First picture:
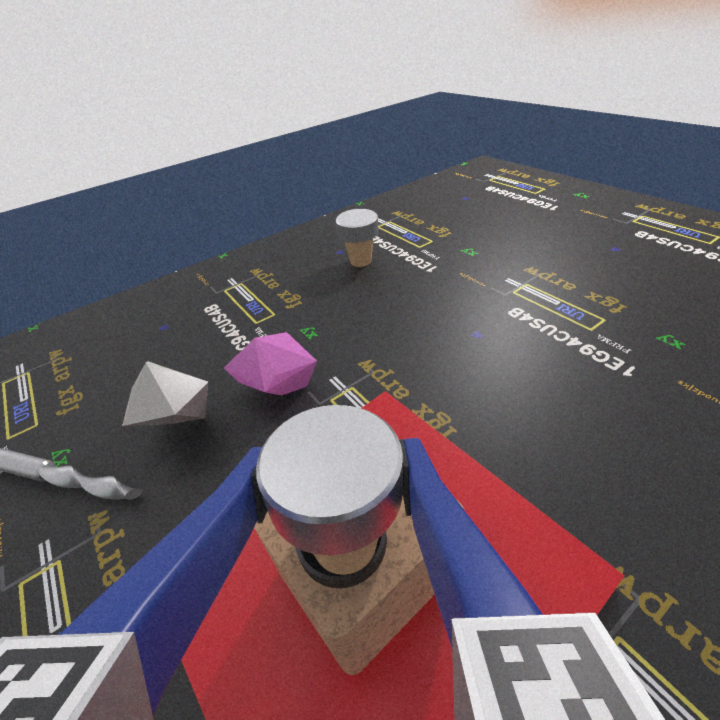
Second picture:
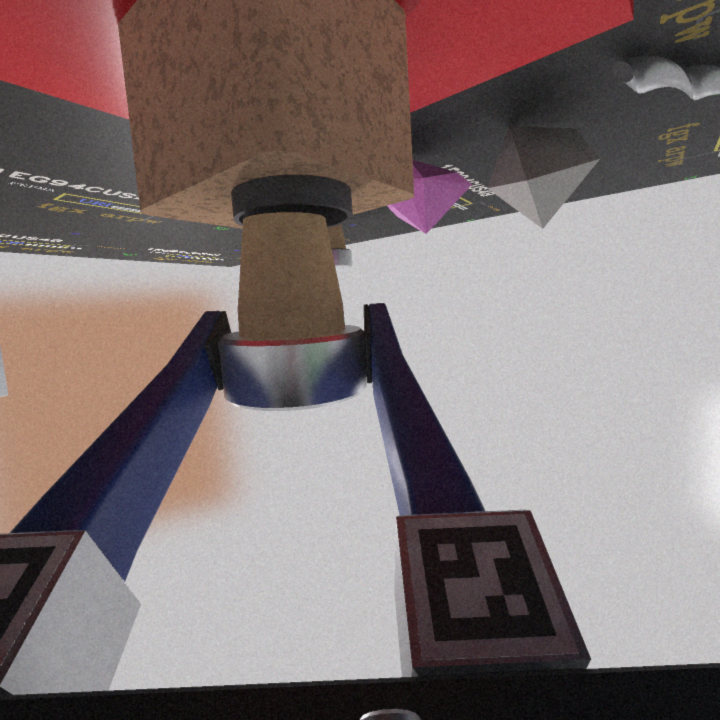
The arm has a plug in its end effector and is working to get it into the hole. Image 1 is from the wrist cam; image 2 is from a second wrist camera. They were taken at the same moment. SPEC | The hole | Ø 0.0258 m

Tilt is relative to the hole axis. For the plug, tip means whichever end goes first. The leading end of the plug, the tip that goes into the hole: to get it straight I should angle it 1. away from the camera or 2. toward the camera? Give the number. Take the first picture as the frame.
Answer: 1
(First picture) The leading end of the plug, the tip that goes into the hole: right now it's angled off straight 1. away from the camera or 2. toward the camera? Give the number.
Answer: 2
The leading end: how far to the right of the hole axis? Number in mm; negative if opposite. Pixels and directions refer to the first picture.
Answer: 0.7
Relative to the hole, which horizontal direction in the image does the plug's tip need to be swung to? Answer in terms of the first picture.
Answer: Right
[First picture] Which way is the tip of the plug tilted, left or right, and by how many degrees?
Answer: Left, 2 degrees
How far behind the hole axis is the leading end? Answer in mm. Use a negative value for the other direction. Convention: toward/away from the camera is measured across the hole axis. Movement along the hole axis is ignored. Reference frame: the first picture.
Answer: -4.0
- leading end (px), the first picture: (345, 542)
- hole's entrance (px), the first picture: (339, 531)
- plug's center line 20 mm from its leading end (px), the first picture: (338, 504)
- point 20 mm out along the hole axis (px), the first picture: (330, 498)
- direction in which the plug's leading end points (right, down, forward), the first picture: [0.07, 0.78, 0.62]
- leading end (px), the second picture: (284, 219)
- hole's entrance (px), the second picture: (294, 219)
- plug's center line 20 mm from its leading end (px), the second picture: (291, 306)
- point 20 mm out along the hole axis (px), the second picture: (301, 302)
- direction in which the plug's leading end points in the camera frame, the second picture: [-0.05, -0.98, -0.18]
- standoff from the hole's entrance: 0.8 mm
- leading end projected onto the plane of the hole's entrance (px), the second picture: (284, 216)
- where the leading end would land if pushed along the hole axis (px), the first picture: (345, 543)
